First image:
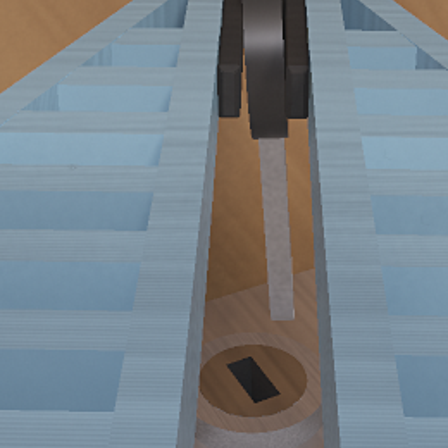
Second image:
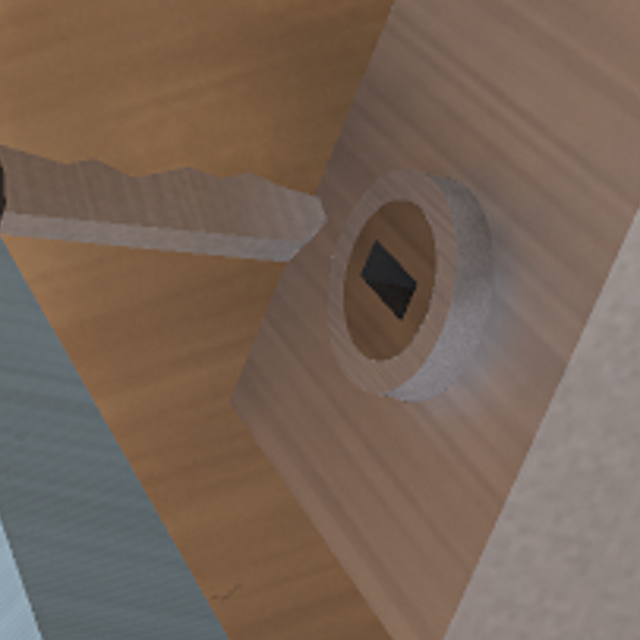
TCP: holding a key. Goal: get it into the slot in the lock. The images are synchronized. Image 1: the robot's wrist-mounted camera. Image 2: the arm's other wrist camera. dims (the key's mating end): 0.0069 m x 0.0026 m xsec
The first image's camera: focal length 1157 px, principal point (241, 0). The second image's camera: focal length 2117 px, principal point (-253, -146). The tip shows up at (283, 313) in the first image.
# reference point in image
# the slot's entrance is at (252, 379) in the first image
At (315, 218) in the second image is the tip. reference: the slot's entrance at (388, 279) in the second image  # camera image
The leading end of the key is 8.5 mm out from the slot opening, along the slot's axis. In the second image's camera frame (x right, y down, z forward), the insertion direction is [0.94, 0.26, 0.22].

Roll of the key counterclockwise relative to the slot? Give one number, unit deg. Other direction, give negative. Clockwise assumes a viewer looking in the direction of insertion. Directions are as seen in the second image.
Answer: -27.9
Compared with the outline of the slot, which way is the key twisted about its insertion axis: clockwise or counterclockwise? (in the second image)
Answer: It's twisted clockwise.
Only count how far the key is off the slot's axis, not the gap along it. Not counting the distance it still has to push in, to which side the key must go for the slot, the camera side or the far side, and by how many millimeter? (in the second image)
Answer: To the far side, 1.9 mm.
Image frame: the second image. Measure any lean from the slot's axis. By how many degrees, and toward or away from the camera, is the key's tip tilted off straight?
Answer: 3.1 degrees, away from the camera.
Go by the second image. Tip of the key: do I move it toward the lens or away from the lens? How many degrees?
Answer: Toward the lens, 3.1°
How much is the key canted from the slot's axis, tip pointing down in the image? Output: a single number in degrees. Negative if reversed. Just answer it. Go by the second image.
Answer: -7.2
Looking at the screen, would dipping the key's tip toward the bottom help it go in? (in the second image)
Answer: Yes
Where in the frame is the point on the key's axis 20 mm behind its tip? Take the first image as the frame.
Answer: (274, 176)
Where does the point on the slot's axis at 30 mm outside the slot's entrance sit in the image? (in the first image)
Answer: (249, 156)
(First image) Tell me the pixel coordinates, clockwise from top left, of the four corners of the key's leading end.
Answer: (271, 307), (294, 307), (294, 319), (271, 320)
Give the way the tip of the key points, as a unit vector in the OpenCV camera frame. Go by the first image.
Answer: [0.06, 0.88, 0.48]
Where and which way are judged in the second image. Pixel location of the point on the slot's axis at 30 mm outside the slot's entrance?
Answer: (46, 194)
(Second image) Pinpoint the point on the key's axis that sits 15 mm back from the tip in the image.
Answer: (142, 200)
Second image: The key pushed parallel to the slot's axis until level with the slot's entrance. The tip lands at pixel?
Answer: (410, 242)
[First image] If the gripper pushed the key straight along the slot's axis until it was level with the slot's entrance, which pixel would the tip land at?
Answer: (283, 373)
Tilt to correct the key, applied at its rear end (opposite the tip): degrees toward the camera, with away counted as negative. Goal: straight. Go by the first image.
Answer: -7.4°
